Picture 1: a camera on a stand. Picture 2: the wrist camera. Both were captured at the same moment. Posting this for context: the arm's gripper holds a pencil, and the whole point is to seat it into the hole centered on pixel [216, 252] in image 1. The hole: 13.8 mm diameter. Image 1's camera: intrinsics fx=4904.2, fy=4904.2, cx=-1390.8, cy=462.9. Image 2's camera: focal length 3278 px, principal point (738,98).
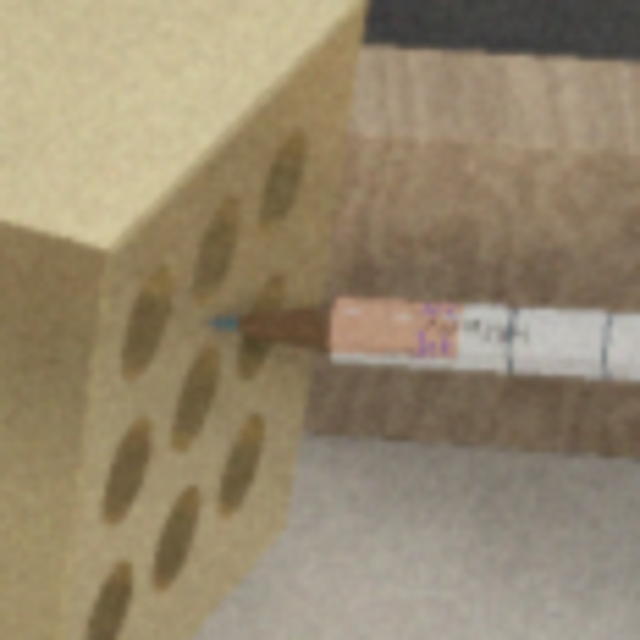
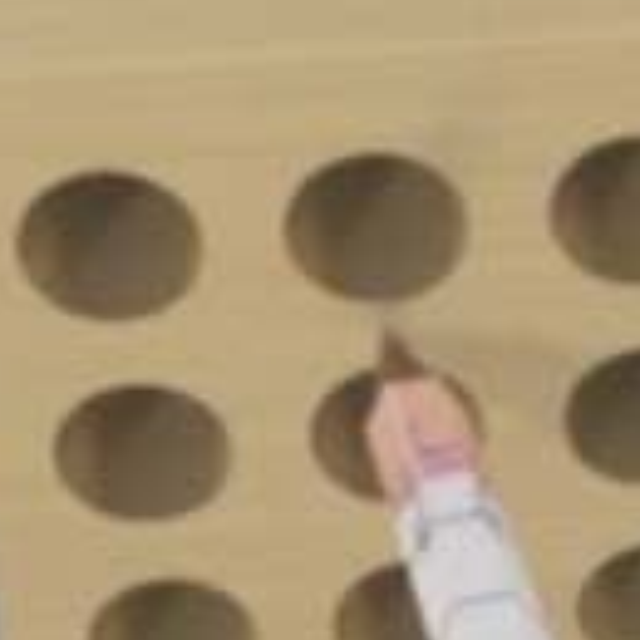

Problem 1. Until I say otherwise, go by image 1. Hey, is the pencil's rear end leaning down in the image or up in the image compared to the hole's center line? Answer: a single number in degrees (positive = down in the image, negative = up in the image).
-13
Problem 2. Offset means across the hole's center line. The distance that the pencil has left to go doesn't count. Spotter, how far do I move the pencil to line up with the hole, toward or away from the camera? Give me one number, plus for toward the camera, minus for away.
+4.5 mm
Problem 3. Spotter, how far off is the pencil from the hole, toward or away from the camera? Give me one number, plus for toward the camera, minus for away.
-4.5 mm
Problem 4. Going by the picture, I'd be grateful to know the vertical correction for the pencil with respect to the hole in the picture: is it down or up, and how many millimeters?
Up, 7.9 mm
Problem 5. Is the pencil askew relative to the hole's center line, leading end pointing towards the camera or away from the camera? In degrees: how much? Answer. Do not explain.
towards, 4°
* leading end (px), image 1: (208,322)
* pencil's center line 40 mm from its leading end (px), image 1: (573,343)
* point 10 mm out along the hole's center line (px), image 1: (300,275)
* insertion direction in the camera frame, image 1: [-0.79, -0.29, 0.54]
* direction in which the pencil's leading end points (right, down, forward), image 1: [-0.87, -0.07, 0.49]
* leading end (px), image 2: (385,329)
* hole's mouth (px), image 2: (376,229)
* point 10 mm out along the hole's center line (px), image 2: (375,309)
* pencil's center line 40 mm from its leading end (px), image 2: (479,607)
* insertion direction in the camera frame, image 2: [-0.08, -0.54, 0.83]
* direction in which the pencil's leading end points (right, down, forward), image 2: [-0.25, -0.39, 0.89]
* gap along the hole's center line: 0.2 mm
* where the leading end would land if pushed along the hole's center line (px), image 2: (385,327)
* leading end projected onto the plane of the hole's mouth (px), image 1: (206,321)
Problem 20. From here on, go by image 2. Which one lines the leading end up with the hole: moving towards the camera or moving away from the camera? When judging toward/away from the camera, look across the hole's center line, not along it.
towards
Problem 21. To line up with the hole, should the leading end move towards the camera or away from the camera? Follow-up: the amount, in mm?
towards, 9.1 mm
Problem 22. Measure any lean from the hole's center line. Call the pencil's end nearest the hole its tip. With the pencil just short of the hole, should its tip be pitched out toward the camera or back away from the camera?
Out toward the camera
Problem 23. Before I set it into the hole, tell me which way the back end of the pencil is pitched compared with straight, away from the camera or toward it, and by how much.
Toward the camera by 10°
